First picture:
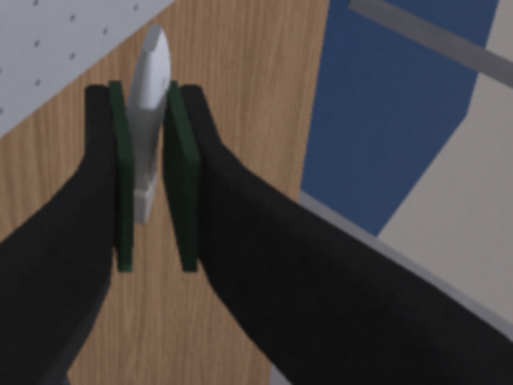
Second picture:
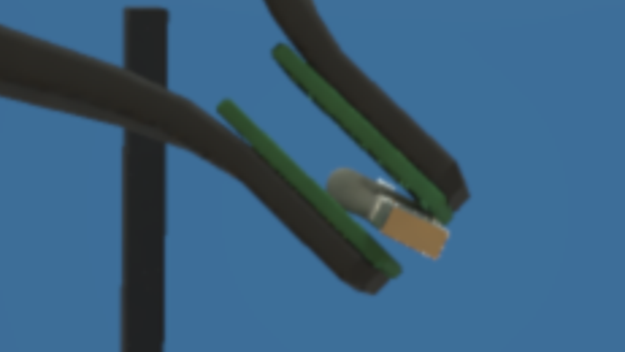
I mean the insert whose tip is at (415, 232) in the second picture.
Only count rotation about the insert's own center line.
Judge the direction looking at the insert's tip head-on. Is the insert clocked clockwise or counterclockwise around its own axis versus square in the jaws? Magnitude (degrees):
Counterclockwise, 18 deg
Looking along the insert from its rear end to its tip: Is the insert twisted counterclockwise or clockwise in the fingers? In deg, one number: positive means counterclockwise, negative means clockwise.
-18
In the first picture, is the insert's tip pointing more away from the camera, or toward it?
Away
